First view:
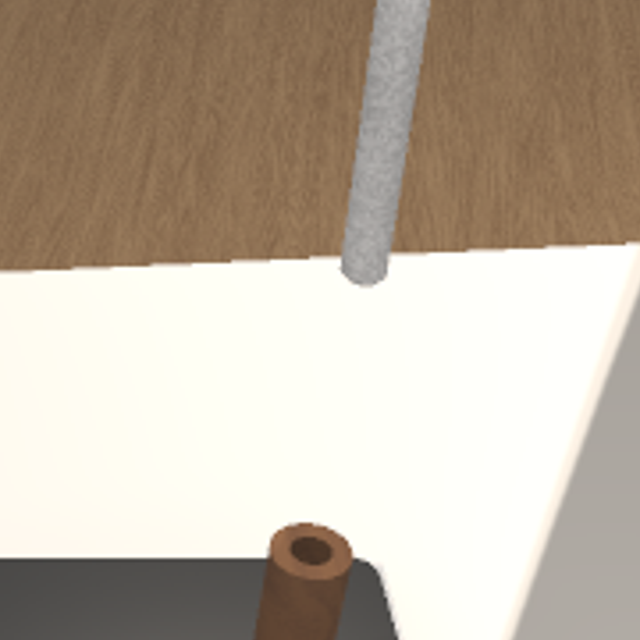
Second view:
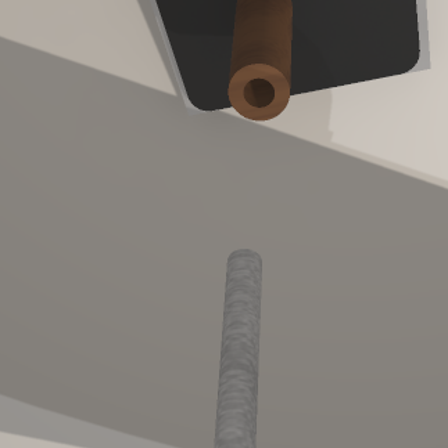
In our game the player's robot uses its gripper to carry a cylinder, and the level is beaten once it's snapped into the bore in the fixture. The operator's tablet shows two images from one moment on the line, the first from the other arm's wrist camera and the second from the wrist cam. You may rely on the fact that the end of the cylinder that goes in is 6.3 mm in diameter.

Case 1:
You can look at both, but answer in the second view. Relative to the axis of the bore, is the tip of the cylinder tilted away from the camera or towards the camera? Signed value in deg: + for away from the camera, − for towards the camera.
2
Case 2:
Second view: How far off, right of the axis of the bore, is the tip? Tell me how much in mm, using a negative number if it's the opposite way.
-1
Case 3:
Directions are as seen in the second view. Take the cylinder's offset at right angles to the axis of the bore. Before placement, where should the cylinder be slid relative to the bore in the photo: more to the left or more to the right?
It should be slid more to the right.
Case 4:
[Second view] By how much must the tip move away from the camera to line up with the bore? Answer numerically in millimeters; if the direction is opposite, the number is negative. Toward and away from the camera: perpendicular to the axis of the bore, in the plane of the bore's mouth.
0
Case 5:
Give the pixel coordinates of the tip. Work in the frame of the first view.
(362, 276)
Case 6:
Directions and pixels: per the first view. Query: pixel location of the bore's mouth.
(311, 550)
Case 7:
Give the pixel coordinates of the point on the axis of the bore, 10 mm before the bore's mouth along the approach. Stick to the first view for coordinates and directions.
(320, 502)
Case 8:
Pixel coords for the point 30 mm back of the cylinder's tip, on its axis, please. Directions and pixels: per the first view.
(393, 66)
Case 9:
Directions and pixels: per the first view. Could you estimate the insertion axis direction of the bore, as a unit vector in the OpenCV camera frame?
[-0.22, 0.72, 0.65]
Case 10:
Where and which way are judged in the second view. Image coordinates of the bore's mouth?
(259, 93)
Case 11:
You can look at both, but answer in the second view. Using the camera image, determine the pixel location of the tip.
(245, 259)
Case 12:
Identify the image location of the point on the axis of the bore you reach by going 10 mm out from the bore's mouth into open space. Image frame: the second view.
(257, 122)
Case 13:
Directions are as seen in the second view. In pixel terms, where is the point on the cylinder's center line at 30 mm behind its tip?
(238, 385)
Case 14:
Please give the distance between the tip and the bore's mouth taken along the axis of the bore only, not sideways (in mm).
51 mm
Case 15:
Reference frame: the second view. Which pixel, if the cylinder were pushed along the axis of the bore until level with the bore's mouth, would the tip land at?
(255, 92)
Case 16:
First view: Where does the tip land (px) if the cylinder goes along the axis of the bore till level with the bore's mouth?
(309, 553)
